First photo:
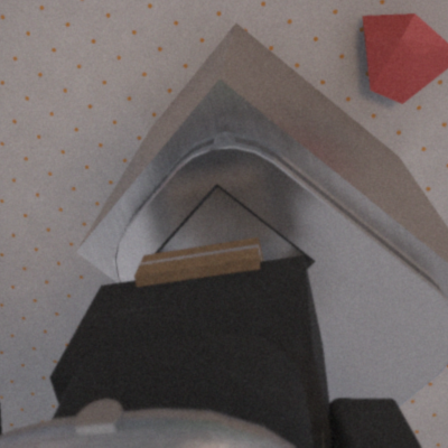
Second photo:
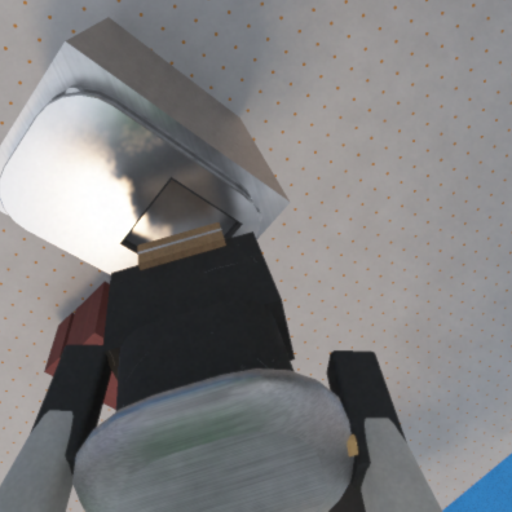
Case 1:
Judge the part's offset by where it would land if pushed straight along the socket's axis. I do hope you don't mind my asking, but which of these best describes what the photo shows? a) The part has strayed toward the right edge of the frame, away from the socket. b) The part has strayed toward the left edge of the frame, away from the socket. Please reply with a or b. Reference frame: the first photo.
b
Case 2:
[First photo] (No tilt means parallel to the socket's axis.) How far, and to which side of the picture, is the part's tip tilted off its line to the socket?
2° to the right
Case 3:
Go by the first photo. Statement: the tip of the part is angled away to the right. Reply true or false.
true
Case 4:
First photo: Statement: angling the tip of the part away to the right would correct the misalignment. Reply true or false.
false
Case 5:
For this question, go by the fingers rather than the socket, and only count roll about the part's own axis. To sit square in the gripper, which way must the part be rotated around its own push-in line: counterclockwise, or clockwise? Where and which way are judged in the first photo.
It must be rotated clockwise, by 15 degrees.
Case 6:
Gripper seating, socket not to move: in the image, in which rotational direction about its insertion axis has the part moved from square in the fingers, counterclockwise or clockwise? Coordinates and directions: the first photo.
Counterclockwise
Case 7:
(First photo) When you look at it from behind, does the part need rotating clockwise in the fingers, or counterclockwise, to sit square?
clockwise
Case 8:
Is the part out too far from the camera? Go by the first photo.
No
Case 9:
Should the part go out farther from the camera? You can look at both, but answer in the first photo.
Yes
